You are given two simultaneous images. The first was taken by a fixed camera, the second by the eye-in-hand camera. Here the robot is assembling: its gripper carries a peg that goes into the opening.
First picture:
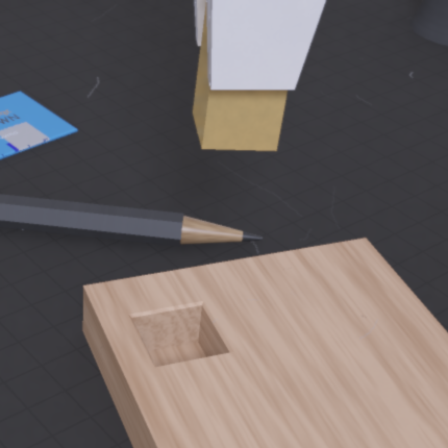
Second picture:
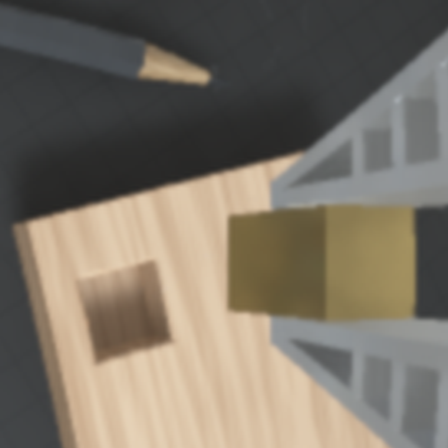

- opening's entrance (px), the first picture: (180, 332)
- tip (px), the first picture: (233, 131)
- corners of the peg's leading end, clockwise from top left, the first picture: (192, 112), (263, 115), (276, 150), (201, 148)
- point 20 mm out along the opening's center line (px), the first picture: (186, 259)
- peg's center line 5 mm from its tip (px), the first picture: (236, 109)
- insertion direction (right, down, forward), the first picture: [-0.03, 0.79, 0.61]
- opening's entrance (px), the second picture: (126, 310)
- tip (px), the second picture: (268, 263)
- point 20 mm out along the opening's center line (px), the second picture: (162, 316)
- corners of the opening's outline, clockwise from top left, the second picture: (78, 279), (155, 259), (173, 340), (97, 361)
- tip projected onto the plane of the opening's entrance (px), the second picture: (167, 261)
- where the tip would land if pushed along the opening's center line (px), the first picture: (214, 304)
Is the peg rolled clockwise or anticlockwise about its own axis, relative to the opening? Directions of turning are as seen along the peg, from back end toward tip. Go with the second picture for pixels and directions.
clockwise
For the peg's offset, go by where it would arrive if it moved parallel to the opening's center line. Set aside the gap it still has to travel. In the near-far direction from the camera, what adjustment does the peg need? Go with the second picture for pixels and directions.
Move it nearer the camera.
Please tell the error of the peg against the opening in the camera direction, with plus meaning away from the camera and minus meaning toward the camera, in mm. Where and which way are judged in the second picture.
+8 mm
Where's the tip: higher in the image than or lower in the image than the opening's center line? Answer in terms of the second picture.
higher
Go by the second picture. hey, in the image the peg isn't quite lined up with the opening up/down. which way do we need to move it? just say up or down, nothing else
down
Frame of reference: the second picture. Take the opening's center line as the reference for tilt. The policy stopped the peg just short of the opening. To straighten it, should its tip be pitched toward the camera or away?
Its tip should be pitched away from the camera.
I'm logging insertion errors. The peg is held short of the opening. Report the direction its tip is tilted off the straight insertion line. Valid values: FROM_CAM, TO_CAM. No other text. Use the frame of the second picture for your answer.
TO_CAM
